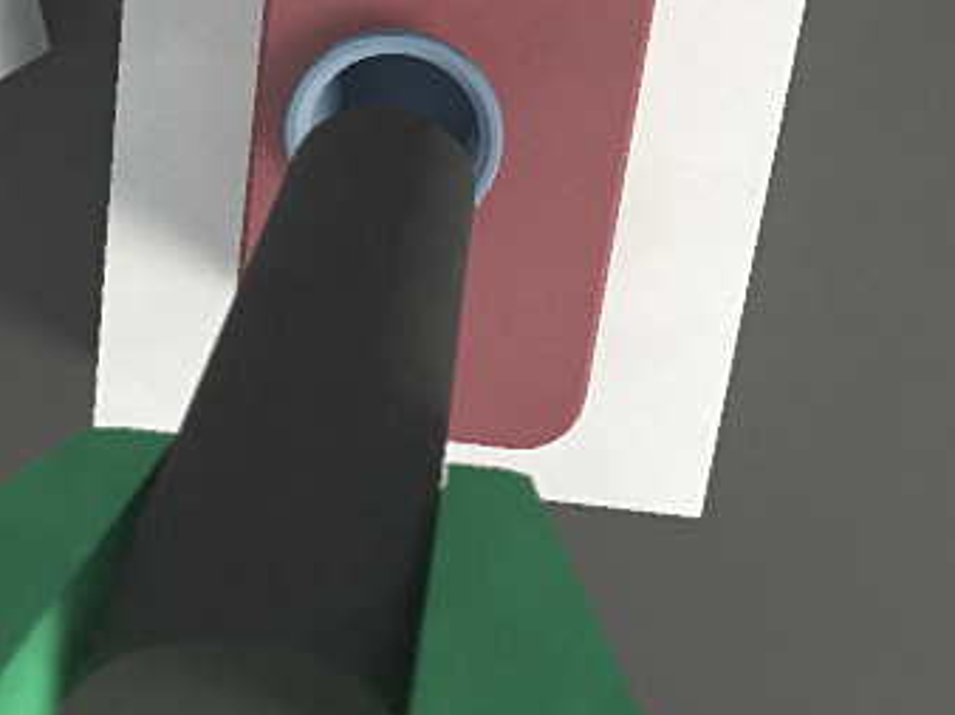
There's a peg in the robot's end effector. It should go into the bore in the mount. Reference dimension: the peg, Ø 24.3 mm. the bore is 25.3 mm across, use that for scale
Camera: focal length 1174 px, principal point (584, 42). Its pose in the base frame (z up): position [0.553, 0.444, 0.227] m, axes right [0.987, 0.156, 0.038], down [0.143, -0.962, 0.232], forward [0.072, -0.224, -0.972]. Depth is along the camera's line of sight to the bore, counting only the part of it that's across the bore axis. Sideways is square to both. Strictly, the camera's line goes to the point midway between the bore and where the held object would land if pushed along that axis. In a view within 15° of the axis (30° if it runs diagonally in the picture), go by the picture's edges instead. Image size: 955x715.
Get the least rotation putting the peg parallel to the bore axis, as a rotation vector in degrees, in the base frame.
[-10, -1, 0]
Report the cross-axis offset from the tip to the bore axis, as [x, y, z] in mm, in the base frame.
[-1.0, -0.4, 0.0]
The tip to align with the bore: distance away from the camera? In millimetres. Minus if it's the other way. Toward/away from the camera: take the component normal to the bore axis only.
0.6
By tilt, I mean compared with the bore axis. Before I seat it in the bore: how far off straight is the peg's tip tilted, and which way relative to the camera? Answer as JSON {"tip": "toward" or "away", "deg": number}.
{"tip": "toward", "deg": 9}
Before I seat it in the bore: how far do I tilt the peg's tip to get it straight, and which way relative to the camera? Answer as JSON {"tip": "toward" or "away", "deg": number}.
{"tip": "away", "deg": 9}
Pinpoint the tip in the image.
(381, 189)
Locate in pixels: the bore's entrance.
(393, 139)
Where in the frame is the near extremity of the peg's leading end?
(412, 111)
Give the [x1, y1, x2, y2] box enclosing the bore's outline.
[307, 56, 479, 219]
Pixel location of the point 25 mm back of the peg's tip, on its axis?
(351, 304)
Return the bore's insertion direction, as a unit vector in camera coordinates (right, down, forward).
[-0.04, -0.23, 0.97]
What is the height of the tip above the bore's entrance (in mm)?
21.4 mm
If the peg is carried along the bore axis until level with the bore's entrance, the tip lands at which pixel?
(400, 137)
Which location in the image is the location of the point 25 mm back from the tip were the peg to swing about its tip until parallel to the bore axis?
(352, 270)
